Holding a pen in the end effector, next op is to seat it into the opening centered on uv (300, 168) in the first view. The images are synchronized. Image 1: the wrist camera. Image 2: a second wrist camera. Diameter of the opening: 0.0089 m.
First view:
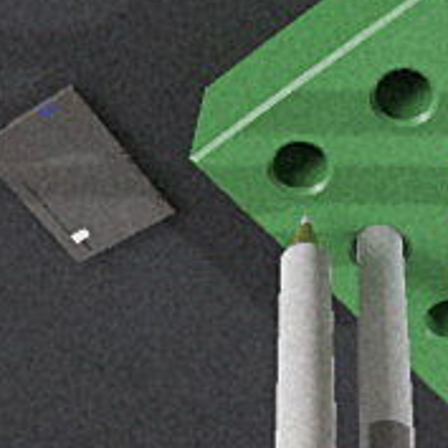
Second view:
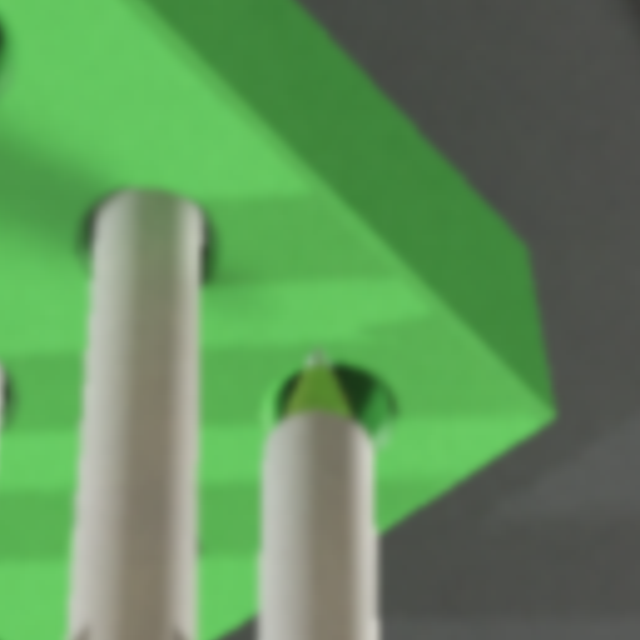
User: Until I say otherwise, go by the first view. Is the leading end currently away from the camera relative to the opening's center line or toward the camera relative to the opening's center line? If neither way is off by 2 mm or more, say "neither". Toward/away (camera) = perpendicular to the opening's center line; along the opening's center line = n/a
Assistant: Away
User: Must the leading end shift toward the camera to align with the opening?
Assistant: Yes
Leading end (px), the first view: (306,217)
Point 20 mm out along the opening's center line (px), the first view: (295,244)
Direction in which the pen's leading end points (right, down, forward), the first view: [0.00, -0.67, 0.74]
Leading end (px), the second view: (317,351)
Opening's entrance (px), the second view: (330,415)
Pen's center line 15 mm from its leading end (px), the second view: (317,482)
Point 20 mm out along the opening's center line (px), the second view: (339,592)
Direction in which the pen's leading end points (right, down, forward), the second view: [0.00, -0.67, 0.74]
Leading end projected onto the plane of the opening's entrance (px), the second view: (316,332)
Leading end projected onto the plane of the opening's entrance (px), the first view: (306,208)
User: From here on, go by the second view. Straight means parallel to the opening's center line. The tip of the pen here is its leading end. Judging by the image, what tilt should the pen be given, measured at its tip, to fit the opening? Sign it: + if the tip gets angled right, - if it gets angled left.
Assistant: -2°
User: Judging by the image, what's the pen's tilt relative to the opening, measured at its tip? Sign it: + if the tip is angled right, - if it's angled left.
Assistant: 2°
